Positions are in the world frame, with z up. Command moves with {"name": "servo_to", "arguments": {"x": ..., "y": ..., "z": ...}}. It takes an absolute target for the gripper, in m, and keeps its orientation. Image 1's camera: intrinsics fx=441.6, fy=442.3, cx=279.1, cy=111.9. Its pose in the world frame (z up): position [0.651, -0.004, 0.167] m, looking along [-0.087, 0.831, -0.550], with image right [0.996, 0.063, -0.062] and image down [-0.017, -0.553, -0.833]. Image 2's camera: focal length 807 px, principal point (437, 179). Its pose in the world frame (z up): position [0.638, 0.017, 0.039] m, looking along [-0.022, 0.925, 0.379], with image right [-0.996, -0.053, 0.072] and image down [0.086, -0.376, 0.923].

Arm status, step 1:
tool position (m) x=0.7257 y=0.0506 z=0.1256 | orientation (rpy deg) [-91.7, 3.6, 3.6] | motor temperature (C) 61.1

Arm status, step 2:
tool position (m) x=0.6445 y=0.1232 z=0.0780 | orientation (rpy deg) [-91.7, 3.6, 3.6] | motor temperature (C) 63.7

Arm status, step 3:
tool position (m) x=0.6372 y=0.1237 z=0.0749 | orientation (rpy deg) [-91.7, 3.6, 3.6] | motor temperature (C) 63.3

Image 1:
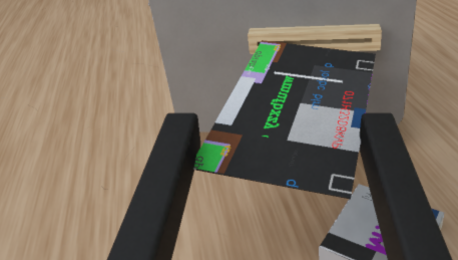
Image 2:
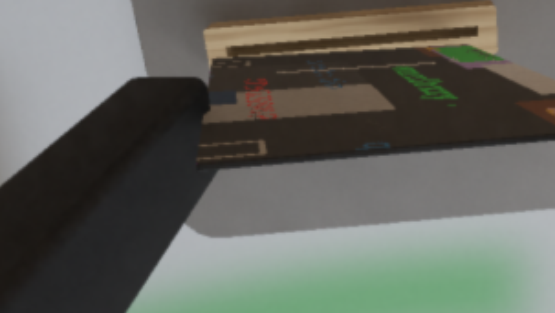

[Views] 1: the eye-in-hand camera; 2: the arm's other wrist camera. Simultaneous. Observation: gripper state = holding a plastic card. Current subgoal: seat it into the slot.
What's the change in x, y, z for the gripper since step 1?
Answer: x=-0.0885 y=0.0731 z=-0.0507
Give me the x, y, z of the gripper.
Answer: x=0.6372 y=0.1237 z=0.0749
